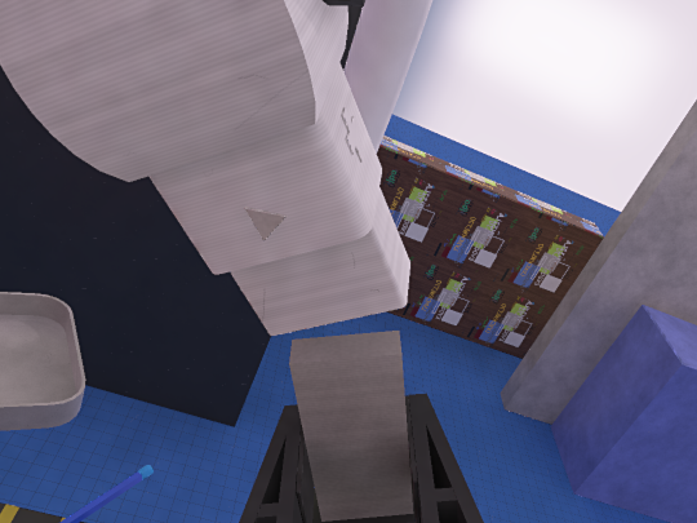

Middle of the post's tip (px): x=345, y=346
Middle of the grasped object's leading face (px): x=341, y=299
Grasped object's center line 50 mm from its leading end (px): x=203, y=31
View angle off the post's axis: 52.1°
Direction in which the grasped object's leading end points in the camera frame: [0.33, 0.73, 0.60]
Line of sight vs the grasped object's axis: 56.1°
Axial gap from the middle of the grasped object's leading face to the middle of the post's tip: 7.3 mm
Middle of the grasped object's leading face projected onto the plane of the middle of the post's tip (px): x=345, y=330
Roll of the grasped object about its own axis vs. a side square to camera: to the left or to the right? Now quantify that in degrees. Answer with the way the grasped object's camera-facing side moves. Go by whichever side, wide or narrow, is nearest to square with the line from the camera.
Left, 24.7°
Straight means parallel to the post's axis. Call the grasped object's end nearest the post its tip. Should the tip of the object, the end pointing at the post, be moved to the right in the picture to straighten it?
No
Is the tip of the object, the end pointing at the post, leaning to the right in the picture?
Yes
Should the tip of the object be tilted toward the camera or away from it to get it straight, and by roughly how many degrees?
Toward the camera, 1.9°
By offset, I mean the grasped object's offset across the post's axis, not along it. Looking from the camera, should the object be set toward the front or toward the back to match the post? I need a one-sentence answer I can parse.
It should be set toward the front.
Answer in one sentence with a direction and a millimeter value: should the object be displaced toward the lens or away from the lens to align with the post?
It should be displaced 5.0 mm toward the lens.
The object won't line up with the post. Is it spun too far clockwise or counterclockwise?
It's spun 8.9° too far clockwise.
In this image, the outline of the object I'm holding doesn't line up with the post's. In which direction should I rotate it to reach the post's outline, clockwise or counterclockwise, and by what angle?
Counterclockwise, 8.9°.
